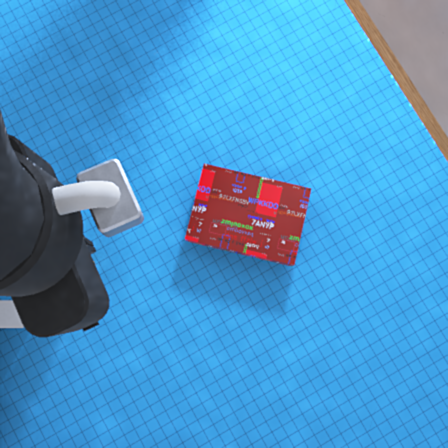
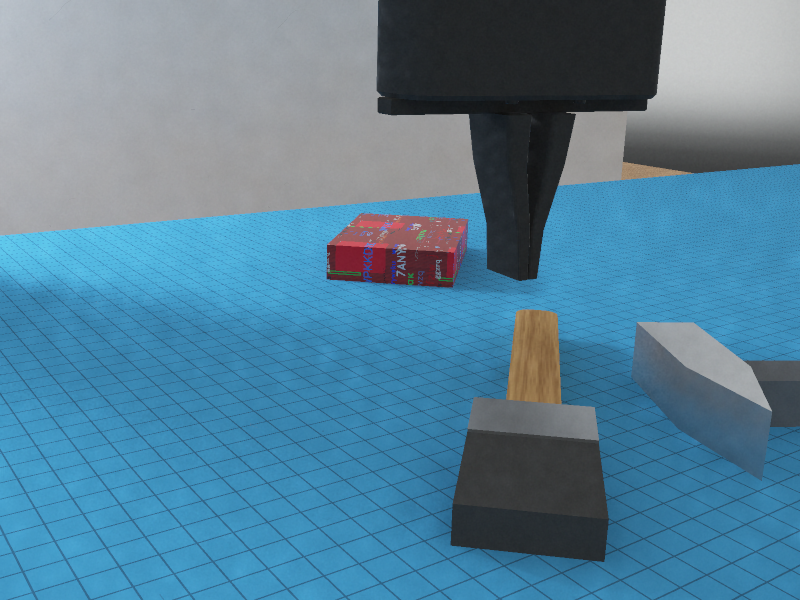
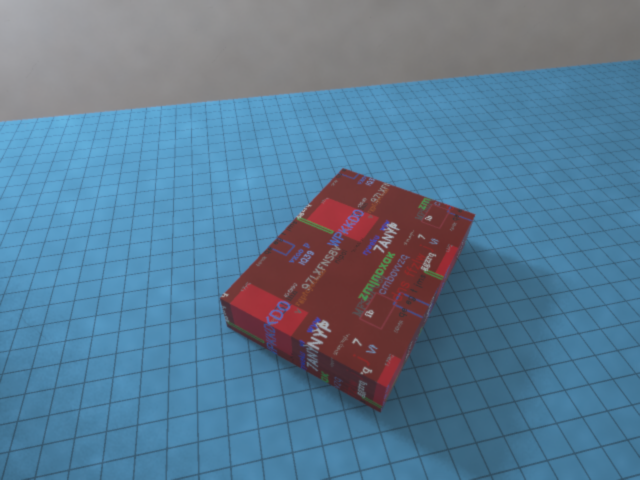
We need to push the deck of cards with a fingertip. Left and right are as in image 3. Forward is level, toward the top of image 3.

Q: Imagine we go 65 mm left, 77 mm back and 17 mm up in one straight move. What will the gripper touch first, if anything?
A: Nothing
